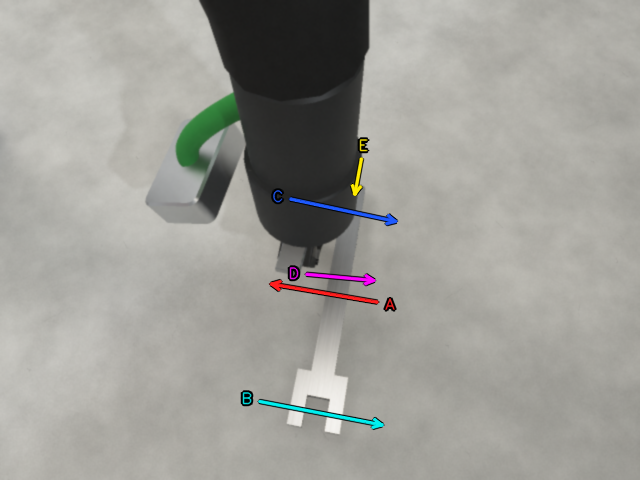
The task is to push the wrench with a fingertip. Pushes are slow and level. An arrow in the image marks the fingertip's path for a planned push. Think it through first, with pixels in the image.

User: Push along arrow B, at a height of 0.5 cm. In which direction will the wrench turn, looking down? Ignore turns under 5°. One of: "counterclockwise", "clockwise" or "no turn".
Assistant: Center of mass: (334, 306)
Path: (259, 401) to (381, 424)
Looking along the push, its line passes 7.6 cm right of the center of mass.
Pushing on the right turns it counterclockwise.
Answer: counterclockwise
